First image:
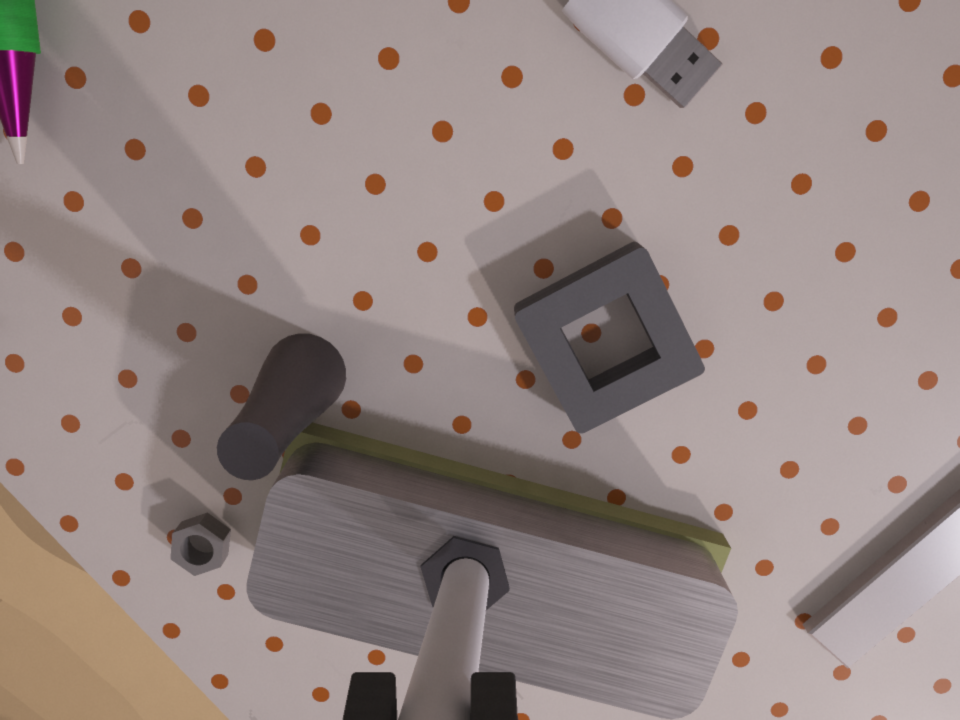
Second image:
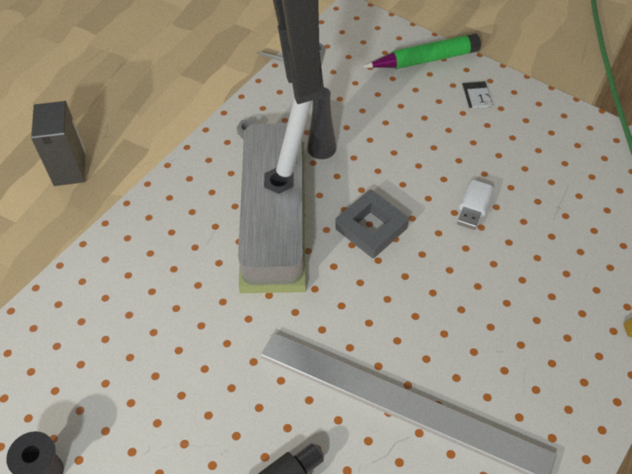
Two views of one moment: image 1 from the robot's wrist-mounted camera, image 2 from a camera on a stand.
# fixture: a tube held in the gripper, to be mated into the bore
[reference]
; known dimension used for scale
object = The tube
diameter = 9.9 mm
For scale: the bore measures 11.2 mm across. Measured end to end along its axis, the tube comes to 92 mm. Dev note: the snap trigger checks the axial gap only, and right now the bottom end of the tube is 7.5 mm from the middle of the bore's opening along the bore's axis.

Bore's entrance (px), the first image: x=465, y=578
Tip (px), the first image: x=465, y=581
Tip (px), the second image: x=284, y=170
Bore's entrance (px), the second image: x=278, y=179
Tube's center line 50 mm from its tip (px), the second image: x=300, y=108
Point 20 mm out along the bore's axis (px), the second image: x=277, y=158
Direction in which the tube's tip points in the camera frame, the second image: [-0.22, 0.63, 0.75]
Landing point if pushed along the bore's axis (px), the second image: x=284, y=178
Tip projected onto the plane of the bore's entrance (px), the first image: x=466, y=564

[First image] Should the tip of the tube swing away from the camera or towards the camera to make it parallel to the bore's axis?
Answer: Towards

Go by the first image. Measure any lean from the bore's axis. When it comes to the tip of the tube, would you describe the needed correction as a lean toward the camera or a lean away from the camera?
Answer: Toward

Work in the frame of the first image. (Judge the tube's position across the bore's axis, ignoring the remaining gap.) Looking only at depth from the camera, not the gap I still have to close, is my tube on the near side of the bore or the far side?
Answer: It's on the near side.

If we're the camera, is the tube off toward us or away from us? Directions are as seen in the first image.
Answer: toward us

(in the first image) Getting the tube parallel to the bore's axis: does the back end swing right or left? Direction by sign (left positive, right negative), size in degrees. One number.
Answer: -2.6

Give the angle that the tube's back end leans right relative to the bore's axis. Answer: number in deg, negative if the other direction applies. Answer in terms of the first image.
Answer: -2.6

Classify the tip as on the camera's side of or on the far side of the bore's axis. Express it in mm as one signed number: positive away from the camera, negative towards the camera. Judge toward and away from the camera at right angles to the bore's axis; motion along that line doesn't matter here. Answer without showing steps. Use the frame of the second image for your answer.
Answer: 0.4

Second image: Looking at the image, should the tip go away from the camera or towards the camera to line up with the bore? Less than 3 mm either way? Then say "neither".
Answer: neither
